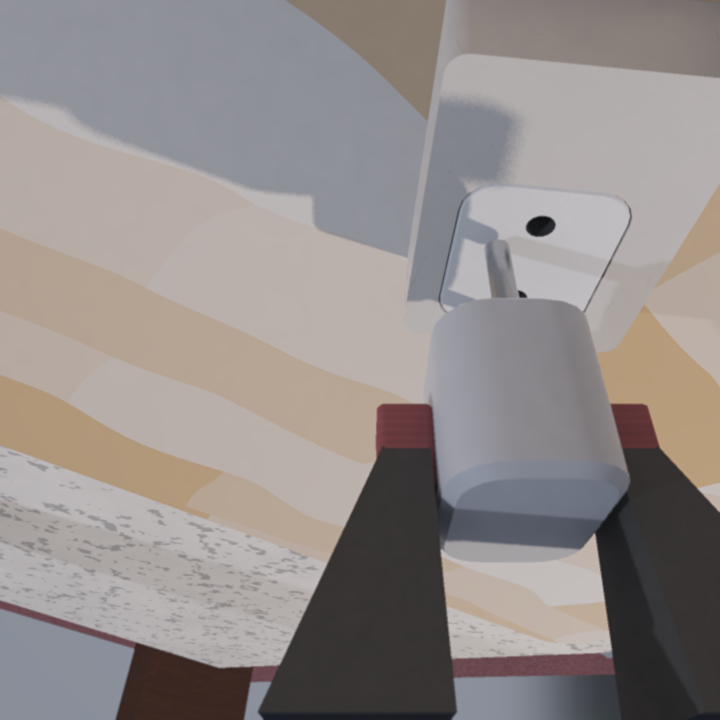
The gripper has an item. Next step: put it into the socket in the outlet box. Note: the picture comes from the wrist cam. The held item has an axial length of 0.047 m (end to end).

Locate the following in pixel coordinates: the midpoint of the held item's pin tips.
[487, 283]
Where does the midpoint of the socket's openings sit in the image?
[526, 264]
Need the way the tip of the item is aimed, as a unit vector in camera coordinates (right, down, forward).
[0.00, -0.81, 0.59]
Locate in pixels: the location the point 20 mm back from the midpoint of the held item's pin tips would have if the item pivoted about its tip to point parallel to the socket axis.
[489, 373]
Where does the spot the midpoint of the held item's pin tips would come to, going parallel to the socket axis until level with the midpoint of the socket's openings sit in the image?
[487, 276]
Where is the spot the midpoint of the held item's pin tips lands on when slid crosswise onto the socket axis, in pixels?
[527, 272]
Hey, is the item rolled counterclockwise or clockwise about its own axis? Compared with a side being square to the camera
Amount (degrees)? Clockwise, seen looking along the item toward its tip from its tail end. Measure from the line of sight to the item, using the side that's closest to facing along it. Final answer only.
clockwise, 14 deg
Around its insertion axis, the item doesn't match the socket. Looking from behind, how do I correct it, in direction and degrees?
Clockwise by 3°
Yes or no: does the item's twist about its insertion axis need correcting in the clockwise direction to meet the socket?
Yes
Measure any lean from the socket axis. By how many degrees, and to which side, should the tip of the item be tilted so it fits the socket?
5° to the right
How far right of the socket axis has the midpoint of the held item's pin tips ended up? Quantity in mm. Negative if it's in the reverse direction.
-7
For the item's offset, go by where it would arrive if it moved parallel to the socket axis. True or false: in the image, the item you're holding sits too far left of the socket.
True
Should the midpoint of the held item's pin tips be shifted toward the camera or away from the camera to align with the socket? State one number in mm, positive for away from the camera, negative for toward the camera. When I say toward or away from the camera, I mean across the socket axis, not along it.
-2
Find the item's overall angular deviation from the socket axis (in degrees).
5 deg
